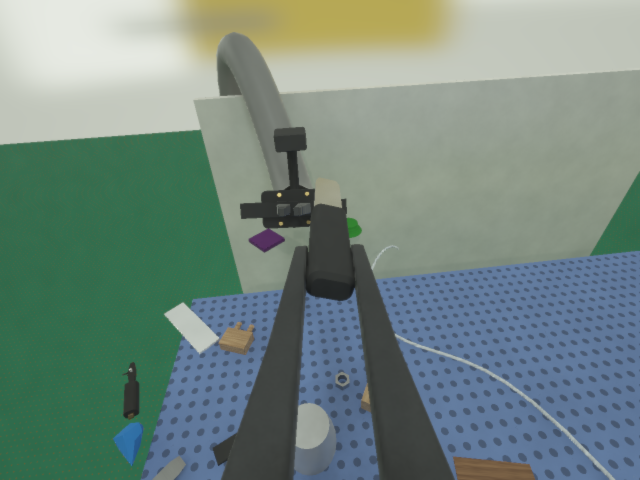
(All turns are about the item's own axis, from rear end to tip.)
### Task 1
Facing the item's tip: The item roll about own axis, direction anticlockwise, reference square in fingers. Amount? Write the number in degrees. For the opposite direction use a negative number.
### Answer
15.1
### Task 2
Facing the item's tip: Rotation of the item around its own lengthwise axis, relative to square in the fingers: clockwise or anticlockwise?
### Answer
anticlockwise
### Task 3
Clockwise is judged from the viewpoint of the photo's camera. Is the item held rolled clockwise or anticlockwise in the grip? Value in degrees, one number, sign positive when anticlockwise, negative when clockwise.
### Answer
-15.1
